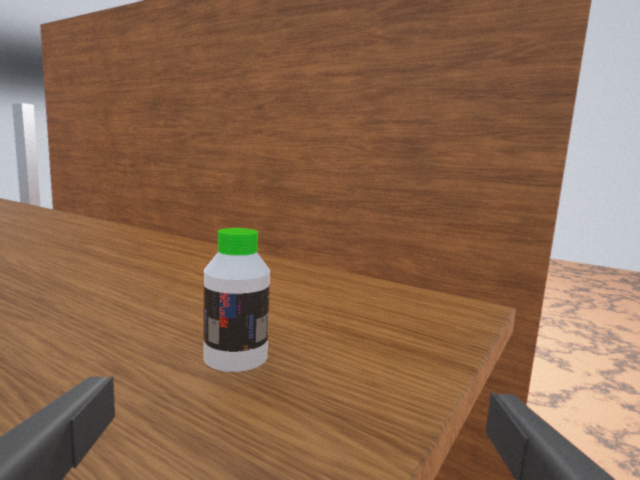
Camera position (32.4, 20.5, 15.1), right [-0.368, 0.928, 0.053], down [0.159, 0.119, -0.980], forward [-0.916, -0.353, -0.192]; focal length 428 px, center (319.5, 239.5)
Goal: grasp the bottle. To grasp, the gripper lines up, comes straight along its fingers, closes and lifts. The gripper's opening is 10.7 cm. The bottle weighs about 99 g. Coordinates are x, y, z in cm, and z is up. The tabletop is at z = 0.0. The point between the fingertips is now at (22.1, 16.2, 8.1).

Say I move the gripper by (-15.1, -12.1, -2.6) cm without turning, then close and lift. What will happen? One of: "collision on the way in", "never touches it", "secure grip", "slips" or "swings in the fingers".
secure grip
